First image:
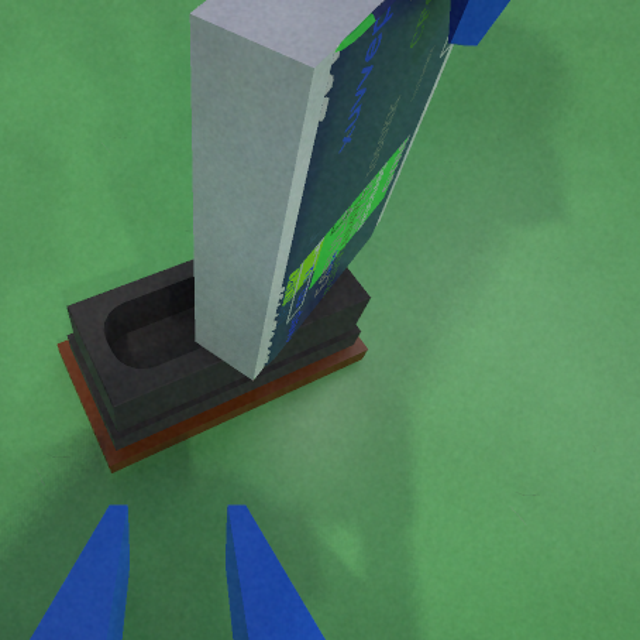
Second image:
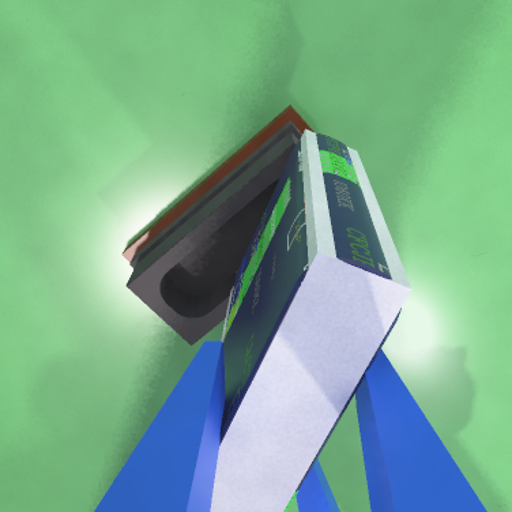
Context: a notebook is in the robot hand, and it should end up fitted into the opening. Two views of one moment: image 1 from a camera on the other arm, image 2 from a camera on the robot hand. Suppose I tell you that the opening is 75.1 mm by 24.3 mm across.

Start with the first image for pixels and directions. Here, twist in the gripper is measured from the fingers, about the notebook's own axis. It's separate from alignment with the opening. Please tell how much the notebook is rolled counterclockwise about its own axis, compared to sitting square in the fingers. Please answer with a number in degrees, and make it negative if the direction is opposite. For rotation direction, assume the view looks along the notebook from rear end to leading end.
-24
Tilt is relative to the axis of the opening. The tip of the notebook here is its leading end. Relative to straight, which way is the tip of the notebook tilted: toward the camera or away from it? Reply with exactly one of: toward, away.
away
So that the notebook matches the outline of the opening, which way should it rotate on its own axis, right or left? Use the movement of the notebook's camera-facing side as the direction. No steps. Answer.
Left
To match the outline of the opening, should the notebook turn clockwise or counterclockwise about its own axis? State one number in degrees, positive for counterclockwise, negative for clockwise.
-26
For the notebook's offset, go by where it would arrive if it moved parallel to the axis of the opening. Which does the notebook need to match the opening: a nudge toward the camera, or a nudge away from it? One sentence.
It needs a nudge toward the camera.
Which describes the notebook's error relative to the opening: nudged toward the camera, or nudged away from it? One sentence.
It's nudged away from the camera.
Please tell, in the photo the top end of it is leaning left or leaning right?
left
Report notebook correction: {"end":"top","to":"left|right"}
{"end":"top","to":"right"}
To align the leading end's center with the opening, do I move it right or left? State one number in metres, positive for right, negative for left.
-0.020
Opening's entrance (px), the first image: (220, 301)
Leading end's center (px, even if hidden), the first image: (293, 277)
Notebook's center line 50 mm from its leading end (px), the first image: (324, 153)
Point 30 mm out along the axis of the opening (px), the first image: (231, 237)
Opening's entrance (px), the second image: (239, 249)
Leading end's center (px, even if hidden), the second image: (291, 223)
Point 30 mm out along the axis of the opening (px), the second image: (237, 286)
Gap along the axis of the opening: 0.004 m
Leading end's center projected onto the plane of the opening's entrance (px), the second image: (291, 219)
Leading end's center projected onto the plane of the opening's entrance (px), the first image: (290, 284)
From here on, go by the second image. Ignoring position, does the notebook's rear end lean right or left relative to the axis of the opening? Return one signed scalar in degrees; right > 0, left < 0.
-3
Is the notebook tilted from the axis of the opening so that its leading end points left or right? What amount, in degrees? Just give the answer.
Right, 3°
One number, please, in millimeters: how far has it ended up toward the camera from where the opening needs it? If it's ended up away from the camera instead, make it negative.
+12 mm
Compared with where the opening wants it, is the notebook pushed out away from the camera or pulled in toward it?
Pulled in
